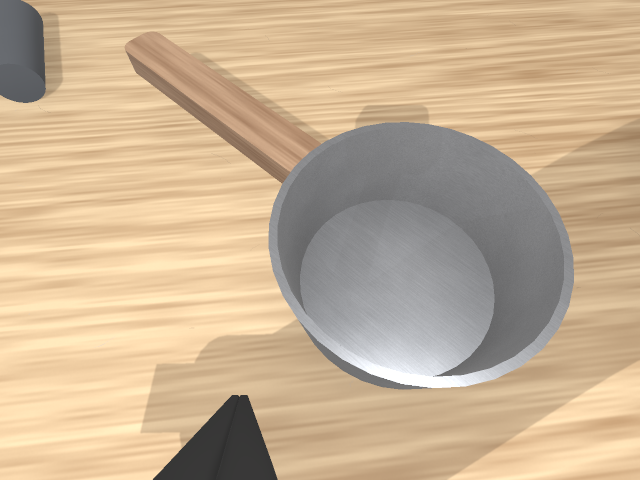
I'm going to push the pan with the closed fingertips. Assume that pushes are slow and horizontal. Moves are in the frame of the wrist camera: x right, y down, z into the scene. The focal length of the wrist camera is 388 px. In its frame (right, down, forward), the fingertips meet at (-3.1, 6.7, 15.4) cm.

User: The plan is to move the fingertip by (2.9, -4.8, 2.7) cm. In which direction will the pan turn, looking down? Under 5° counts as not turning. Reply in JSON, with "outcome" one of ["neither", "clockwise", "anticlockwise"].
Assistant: {"outcome": "clockwise"}

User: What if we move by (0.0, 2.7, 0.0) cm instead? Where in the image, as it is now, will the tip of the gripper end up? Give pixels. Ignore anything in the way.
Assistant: (240, 478)

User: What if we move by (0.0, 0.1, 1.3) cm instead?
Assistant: (246, 399)
